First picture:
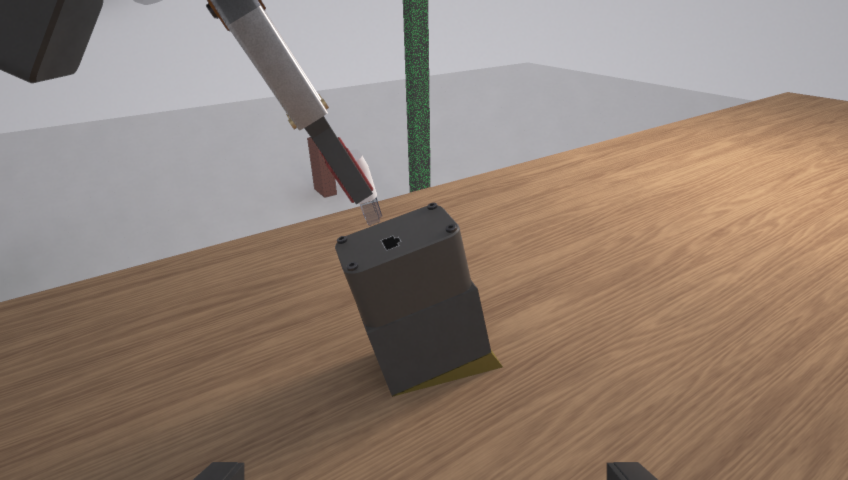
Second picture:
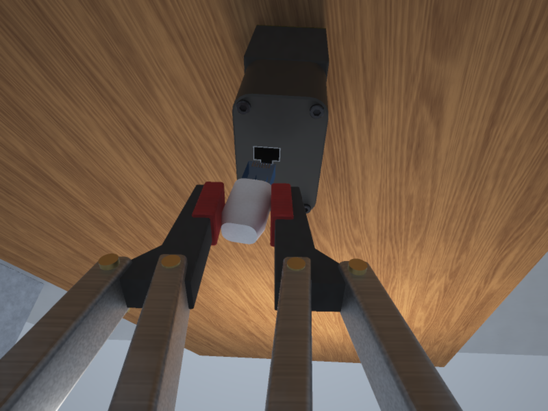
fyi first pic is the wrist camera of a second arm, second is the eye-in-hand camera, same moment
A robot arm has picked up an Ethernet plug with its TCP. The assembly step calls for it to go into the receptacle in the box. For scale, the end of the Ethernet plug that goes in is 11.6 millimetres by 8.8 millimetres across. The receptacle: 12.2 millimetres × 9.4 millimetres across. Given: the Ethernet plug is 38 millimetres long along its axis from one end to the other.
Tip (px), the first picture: [371, 218]
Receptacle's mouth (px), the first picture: [389, 243]
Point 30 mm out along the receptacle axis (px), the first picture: [374, 196]
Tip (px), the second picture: [262, 168]
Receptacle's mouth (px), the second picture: [266, 153]
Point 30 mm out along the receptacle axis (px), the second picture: [259, 195]
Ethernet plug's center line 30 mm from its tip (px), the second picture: [244, 216]
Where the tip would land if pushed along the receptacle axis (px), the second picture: [266, 144]
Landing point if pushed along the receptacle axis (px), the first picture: [381, 246]
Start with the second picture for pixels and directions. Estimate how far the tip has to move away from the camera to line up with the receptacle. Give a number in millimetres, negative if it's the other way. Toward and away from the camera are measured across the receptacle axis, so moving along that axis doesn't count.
5
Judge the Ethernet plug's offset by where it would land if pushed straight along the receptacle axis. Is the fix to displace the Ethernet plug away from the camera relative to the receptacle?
Yes
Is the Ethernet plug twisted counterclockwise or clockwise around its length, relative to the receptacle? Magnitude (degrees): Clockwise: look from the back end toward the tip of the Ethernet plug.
0°
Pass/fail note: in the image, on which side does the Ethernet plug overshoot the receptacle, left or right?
Left
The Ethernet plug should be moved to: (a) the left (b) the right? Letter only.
b
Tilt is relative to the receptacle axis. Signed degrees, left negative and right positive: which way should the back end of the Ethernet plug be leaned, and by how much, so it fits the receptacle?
+6°
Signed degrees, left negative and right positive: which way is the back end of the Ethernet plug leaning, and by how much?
-6°
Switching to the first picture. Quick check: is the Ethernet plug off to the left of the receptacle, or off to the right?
It's off to the left.
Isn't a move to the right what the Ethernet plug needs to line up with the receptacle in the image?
Yes
